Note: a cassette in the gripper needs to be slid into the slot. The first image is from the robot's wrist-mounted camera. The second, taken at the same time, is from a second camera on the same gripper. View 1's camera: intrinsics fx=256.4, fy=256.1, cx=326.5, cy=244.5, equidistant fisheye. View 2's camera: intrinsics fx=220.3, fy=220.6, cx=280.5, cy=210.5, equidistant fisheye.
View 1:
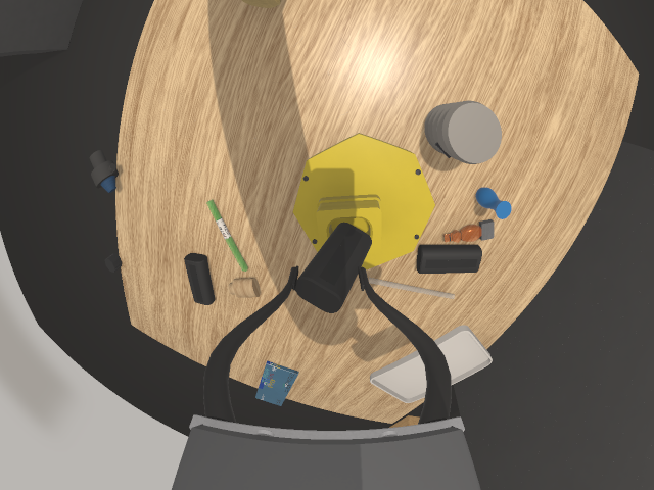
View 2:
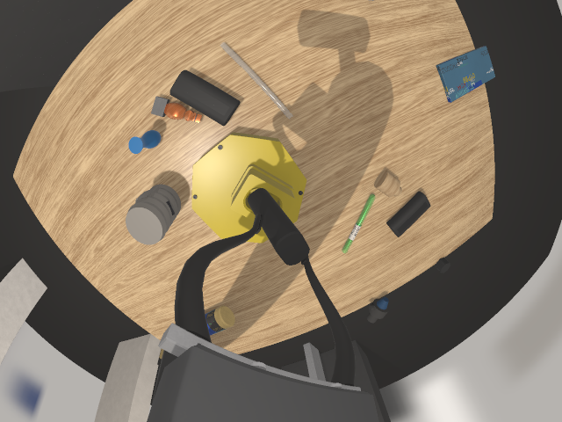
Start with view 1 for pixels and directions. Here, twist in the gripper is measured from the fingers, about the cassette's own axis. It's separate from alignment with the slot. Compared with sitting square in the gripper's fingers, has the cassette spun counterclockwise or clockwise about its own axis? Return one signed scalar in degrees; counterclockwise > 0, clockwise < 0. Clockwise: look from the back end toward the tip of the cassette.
-21
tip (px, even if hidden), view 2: (261, 202)
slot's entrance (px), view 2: (262, 204)

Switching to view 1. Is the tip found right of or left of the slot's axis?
right
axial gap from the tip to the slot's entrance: 4.0 mm
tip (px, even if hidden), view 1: (353, 237)
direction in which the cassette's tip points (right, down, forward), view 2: [-0.38, -0.49, 0.78]

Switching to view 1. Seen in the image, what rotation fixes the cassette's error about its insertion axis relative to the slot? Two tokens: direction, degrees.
anticlockwise 29

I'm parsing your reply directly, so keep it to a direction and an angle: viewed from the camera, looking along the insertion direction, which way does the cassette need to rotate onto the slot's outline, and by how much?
counterclockwise 29°

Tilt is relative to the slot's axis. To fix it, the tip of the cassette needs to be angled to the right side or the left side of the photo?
It needs to be angled to the left side.

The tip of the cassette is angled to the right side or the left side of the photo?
It is angled to the right side.
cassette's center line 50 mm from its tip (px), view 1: (328, 278)
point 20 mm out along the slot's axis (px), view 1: (348, 244)
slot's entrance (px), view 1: (349, 232)
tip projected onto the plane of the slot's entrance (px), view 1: (353, 235)

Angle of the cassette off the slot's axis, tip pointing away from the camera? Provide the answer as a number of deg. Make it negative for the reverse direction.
-7

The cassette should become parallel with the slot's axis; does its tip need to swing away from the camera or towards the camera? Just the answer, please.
away
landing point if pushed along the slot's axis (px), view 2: (261, 200)
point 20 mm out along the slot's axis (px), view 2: (263, 214)
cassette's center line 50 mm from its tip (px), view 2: (283, 235)
